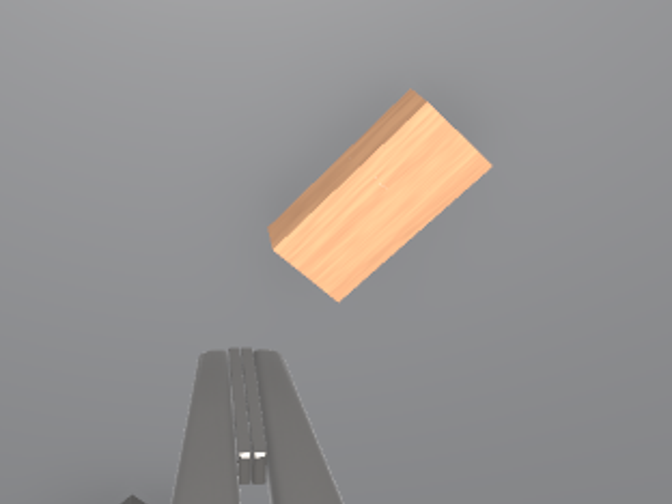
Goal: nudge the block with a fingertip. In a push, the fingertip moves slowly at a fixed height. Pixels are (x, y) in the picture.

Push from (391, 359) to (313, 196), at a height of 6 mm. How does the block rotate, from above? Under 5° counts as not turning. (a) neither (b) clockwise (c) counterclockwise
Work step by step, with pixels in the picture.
In the picture, it goes mostly up.
The center of mass is at (373, 198).
The push's line passes left of the center of mass.
Pushing up, left of the center of mass, turns it clockwise.
Answer: b
